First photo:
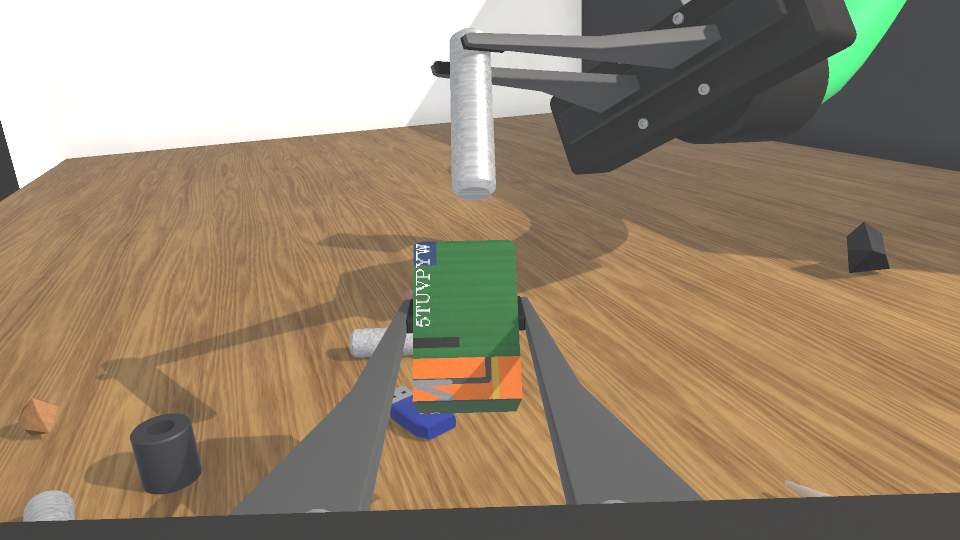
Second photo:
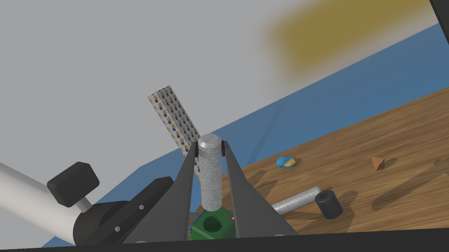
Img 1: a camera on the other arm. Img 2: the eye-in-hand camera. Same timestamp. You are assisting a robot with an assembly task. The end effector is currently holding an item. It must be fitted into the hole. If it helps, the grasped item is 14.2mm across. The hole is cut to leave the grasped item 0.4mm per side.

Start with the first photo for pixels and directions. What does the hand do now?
It's lined up and straight, so guide it straight in.
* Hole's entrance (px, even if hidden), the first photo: [476, 255]
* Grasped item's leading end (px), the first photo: [474, 193]
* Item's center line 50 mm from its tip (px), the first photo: [470, 63]
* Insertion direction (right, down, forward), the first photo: [0.03, 0.94, -0.33]
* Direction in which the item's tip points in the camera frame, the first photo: [0.03, 0.94, -0.33]
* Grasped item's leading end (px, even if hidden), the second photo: [212, 205]
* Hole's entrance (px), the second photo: [212, 223]
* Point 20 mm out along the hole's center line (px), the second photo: [212, 206]
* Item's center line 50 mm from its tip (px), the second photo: [210, 151]
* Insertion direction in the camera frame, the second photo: [0.00, 0.81, 0.58]
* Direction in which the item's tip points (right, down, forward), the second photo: [0.00, 0.81, 0.58]
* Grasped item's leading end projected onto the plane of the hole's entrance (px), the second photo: [212, 223]
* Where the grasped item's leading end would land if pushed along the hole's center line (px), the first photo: [476, 255]
